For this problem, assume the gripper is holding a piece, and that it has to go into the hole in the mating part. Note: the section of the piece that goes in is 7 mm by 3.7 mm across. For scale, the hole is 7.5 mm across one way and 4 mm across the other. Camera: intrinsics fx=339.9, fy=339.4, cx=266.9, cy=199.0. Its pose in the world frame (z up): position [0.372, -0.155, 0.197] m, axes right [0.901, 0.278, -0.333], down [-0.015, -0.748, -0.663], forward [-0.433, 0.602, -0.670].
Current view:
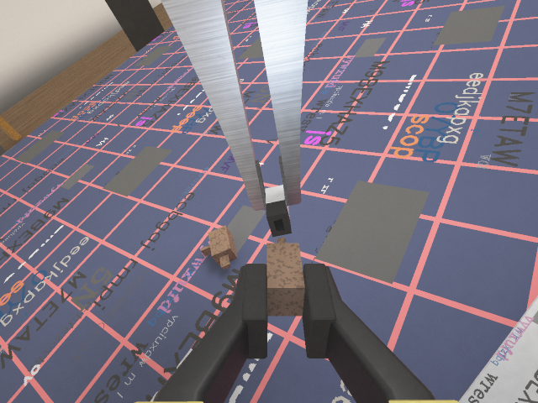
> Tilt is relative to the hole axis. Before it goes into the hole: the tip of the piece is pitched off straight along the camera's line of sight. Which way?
Away from the lens

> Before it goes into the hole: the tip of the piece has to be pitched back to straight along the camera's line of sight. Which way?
Toward the lens

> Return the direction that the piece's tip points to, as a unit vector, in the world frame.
[-0.36, 0.91, -0.20]

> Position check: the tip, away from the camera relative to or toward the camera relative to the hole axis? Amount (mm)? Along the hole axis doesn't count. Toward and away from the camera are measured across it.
4.0 mm away

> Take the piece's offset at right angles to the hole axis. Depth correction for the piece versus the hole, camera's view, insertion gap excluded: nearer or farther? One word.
nearer

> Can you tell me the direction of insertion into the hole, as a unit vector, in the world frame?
[-0.37, 0.92, -0.14]

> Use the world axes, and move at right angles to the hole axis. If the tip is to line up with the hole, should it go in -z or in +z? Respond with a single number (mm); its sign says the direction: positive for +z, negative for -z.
3.9

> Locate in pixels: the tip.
(281, 242)

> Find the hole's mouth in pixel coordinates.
(279, 225)

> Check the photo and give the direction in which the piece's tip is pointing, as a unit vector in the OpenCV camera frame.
[-0.01, -0.54, 0.84]

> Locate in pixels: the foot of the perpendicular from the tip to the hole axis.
(280, 236)

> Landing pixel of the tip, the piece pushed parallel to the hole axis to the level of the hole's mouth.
(280, 231)
